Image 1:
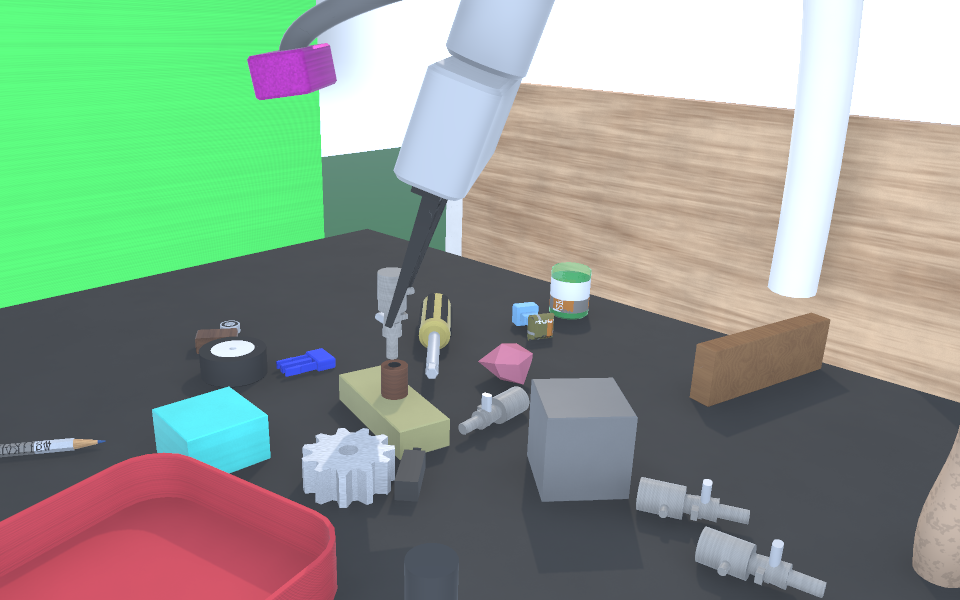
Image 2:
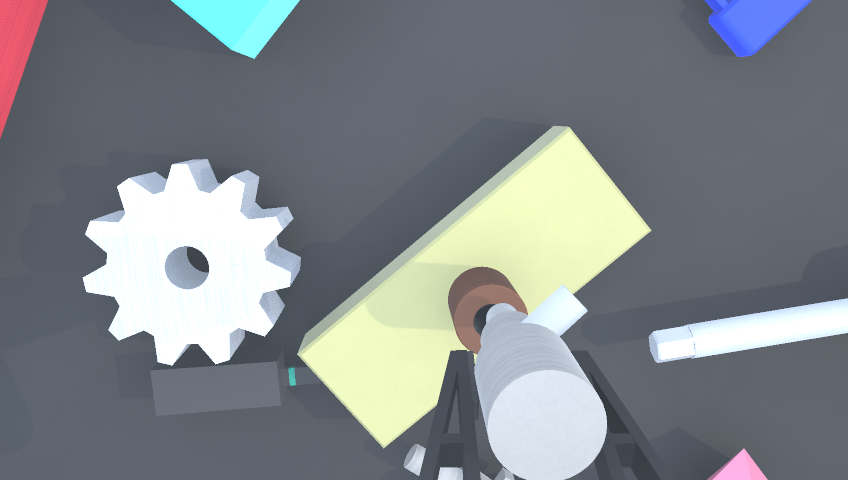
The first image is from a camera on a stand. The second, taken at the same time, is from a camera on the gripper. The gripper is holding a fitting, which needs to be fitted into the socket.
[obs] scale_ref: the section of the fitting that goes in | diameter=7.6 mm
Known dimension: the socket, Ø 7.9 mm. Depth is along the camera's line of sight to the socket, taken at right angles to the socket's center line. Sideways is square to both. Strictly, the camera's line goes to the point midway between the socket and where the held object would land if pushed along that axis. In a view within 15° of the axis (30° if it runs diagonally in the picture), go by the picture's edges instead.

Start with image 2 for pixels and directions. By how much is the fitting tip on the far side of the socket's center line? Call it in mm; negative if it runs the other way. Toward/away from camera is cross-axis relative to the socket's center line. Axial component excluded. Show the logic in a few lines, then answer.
Image 2: tip at [502, 318], socket at [491, 321]
Image 1: tip at [392, 357], socket at [394, 364]
Let g be the gap along the axis, d the offset away from image 2's camera, and s the offset to the right in image 2
s ≈ 2.5 mm
In image 2 it looks 0.4 mm out along the axis: 0.3 g + 0.95 d - 0.02 s = 0.4
In image 1 it looks 5.1 mm out along the axis: 0.91 g + 0.09 d + 0.4 s = 5.1
Solving: g = 4.6 mm, d = -1.0 mm
Answer: -1.0
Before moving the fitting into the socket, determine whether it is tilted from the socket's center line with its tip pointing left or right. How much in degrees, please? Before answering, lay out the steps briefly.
Tip at [502, 318]
50 mm back along its center line: [537, 403]
If it were straight, that would be at [544, 399]
The difference has a component of 8.2 px left
At about 6.04 px/mm, that's 8.2 / 6.04 = 1.4 mm
Its tail end leans asin(1.4 / 50) = 2° that way, so its tip points right
Answer: 2° right
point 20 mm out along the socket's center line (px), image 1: [394, 336]
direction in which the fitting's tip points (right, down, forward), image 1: [-0.04, 0.93, 0.36]
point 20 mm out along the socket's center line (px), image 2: [503, 347]
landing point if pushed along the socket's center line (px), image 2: [499, 313]
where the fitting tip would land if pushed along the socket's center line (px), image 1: [392, 363]
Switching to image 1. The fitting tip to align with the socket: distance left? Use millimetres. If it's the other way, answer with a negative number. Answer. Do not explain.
-1.5
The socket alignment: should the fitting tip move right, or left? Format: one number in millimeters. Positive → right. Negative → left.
1.5
